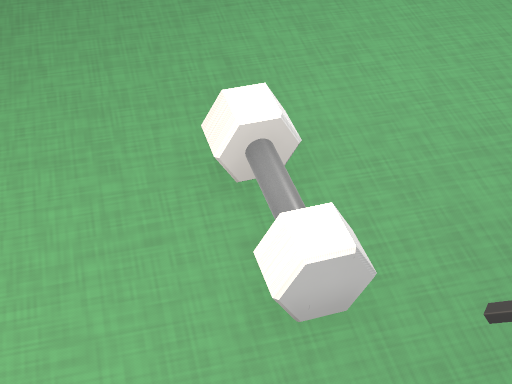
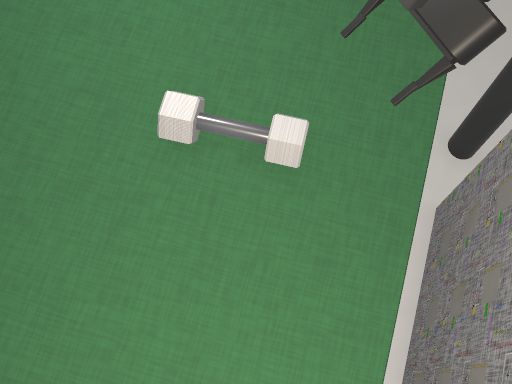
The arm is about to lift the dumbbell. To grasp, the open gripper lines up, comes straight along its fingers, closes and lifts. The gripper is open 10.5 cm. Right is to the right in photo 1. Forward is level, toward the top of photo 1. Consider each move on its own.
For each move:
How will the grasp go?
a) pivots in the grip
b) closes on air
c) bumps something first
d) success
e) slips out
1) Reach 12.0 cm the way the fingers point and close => e
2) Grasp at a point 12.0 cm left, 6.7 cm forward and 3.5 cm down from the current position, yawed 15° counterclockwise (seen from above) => b
